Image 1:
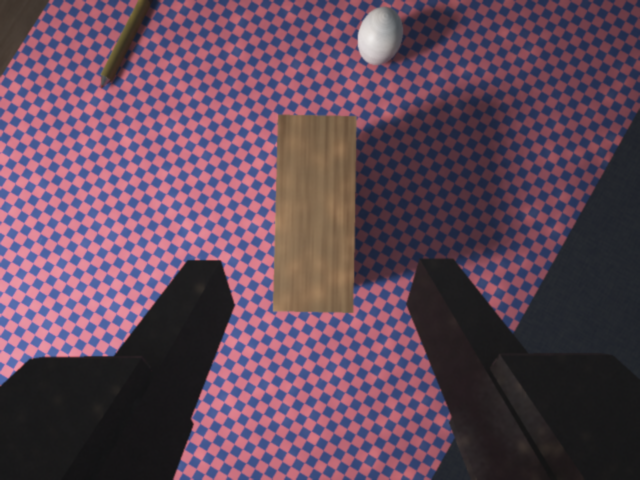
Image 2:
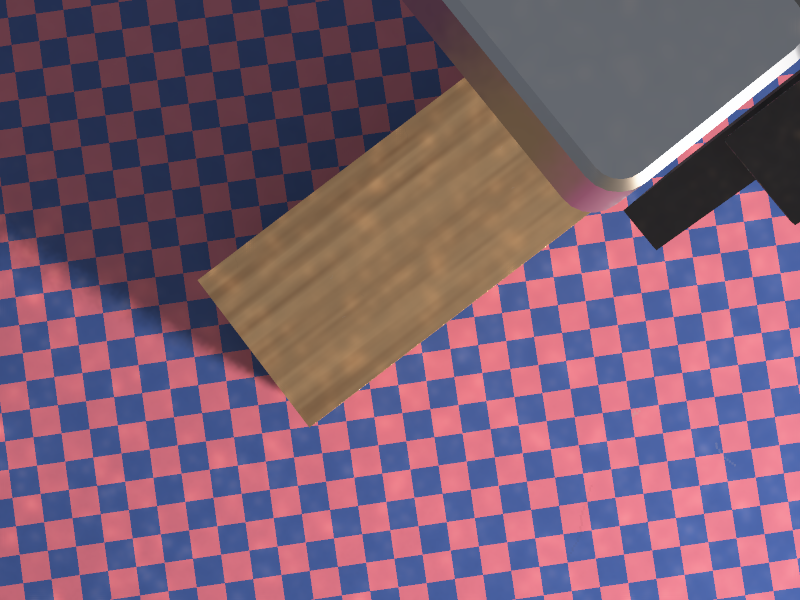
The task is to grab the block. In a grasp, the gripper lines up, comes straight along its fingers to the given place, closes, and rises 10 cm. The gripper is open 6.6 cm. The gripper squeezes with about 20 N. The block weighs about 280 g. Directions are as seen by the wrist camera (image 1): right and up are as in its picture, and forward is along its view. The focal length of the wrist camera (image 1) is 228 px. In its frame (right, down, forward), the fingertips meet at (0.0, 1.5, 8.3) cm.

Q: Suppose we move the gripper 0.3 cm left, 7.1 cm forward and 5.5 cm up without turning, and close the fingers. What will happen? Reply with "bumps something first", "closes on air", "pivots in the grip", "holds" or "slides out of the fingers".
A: holds

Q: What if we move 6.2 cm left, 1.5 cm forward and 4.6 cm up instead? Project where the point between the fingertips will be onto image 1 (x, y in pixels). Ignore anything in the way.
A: (175, 167)

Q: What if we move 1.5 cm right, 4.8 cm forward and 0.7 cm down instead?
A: (345, 279)

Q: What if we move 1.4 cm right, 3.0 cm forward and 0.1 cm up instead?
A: (349, 269)

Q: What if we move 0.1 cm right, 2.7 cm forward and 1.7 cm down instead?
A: (322, 307)

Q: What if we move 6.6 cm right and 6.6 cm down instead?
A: (501, 464)

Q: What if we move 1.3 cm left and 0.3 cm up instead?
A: (284, 272)

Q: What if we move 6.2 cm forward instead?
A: (320, 264)

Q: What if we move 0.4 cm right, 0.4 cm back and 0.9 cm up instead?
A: (330, 258)
